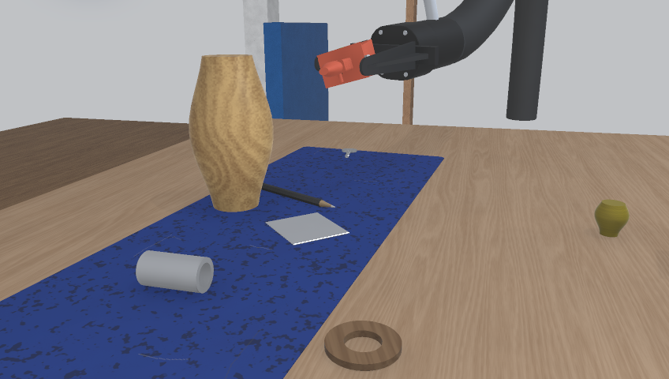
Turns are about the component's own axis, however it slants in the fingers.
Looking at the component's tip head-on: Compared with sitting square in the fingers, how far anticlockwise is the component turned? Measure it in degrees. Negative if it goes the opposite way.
14.9
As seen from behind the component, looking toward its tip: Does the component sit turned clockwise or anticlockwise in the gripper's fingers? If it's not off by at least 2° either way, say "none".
Clockwise
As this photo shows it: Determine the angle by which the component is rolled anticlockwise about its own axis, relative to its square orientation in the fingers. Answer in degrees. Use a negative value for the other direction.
14.9
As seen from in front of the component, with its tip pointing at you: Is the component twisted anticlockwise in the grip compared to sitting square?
Yes
